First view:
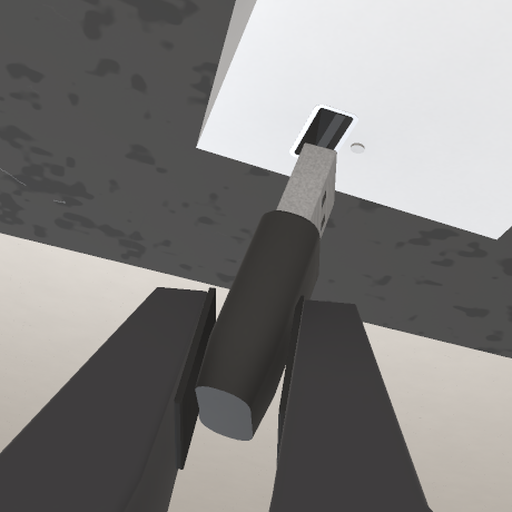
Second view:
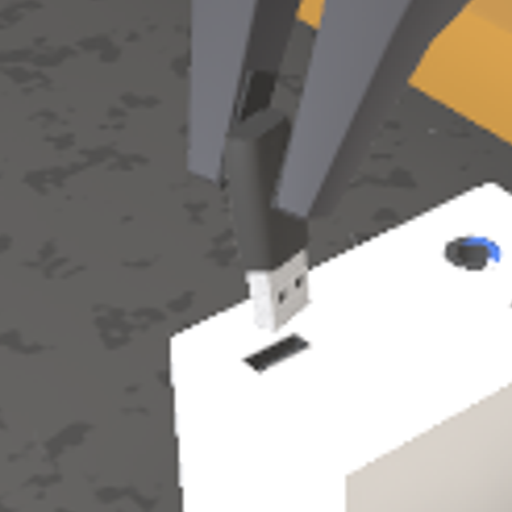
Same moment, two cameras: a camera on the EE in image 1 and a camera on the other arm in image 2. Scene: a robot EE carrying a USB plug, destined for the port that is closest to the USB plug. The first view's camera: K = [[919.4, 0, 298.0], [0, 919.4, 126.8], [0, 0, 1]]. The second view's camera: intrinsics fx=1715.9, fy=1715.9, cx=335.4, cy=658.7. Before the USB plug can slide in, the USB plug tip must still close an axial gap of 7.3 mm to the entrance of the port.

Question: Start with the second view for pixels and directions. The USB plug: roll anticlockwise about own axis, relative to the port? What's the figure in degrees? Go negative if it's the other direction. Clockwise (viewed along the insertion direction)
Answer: 18

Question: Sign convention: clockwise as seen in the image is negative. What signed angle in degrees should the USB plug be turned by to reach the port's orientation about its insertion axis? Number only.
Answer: -18

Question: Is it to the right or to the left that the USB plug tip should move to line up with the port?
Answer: Left

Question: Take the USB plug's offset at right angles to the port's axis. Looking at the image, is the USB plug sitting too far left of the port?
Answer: No

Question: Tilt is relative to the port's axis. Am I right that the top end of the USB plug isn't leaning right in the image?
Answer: Yes

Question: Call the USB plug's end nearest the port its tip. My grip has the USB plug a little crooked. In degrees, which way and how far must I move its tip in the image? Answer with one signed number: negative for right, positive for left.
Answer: 6°

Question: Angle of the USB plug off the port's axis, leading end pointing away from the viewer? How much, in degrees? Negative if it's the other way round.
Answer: -8

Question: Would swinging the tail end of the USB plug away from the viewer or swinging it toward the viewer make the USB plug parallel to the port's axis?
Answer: Toward

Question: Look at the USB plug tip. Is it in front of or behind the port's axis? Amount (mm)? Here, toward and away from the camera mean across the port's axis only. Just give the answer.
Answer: 1.0 mm behind

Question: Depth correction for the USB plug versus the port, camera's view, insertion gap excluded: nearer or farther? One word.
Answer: nearer
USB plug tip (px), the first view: [320, 173]
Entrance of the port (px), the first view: [322, 136]
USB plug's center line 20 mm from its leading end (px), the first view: [270, 297]
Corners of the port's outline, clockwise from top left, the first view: [320, 106], [354, 117], [325, 163], [293, 153]
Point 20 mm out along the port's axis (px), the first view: [301, 260]
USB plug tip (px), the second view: [283, 316]
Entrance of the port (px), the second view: [277, 352]
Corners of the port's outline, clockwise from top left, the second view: [241, 359], [294, 333], [312, 345], [258, 373]
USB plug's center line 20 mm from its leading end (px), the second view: [269, 211]
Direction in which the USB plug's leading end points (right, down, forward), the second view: [0.11, 0.77, 0.63]
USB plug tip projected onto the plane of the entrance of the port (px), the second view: [284, 349]
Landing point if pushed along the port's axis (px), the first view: [327, 130]

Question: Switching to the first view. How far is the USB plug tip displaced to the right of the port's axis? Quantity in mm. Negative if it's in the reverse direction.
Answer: 0.5
